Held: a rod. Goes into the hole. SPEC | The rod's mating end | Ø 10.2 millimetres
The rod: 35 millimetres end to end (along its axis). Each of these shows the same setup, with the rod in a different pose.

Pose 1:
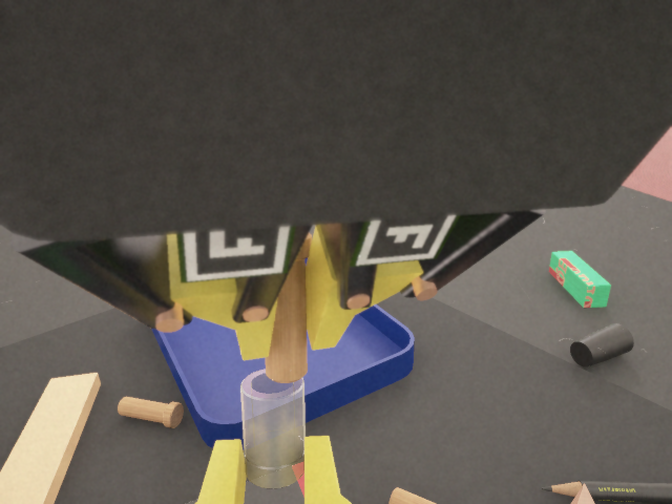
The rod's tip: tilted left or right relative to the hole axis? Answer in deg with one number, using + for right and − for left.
0
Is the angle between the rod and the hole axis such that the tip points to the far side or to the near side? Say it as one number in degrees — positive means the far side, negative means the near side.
0
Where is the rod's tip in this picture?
(286, 374)
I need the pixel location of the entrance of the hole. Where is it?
(272, 382)

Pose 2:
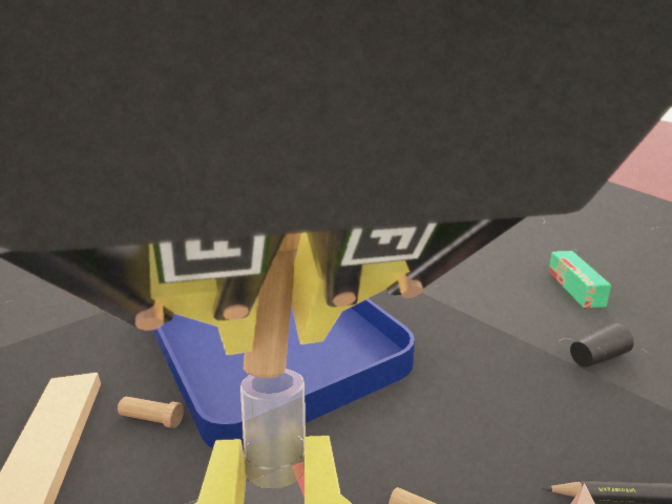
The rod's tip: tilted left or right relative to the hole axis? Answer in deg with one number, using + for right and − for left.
-7
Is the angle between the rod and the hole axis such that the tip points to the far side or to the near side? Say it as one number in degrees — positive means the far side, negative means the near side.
-10
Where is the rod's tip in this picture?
(264, 372)
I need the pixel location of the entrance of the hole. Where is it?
(272, 382)

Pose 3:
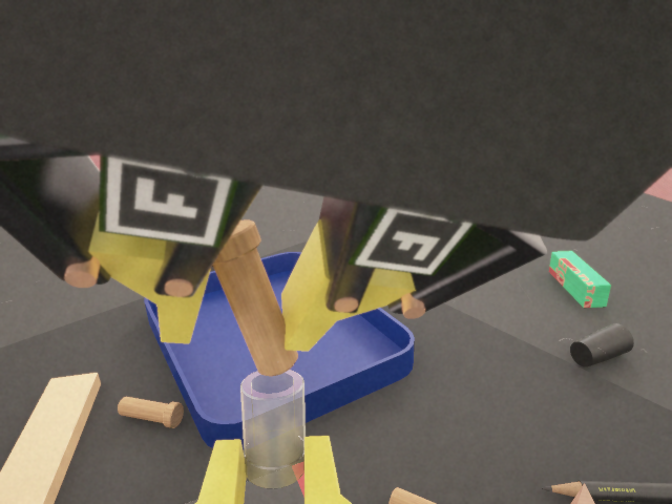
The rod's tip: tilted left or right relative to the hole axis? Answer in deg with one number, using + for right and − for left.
18
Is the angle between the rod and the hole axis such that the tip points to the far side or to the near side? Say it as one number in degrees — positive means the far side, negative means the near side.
3
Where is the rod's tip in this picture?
(279, 365)
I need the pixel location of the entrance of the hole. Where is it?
(272, 382)

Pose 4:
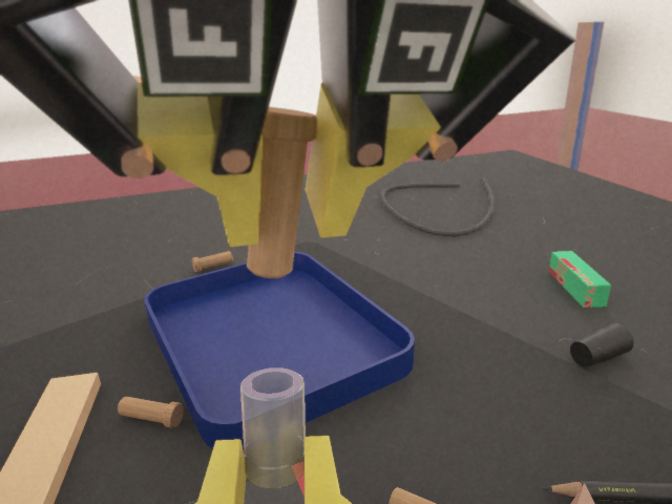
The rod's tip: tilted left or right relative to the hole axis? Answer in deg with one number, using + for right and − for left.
-7
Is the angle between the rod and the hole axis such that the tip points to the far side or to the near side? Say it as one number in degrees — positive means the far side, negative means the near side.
7
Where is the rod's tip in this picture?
(269, 270)
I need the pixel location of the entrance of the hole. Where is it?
(272, 382)

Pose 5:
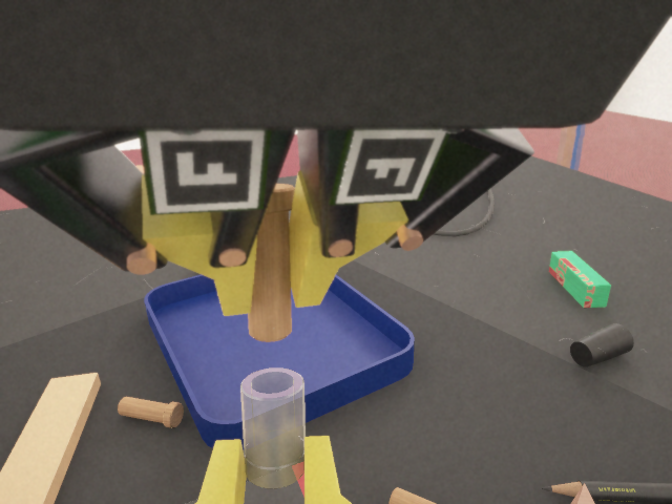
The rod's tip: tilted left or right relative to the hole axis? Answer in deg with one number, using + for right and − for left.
0
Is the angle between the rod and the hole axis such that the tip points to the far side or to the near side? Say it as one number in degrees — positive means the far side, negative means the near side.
0
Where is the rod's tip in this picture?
(270, 334)
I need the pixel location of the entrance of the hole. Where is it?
(272, 382)

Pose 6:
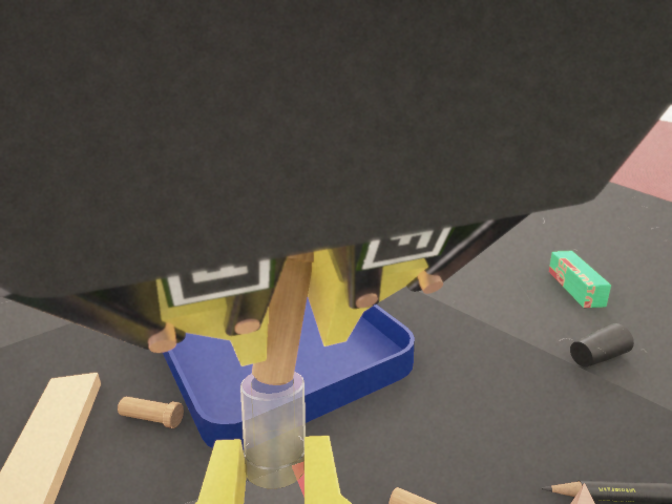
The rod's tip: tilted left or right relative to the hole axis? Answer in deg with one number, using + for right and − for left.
-11
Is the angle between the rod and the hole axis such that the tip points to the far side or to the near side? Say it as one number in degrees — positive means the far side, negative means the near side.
-7
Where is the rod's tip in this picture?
(272, 378)
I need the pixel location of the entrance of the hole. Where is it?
(272, 382)
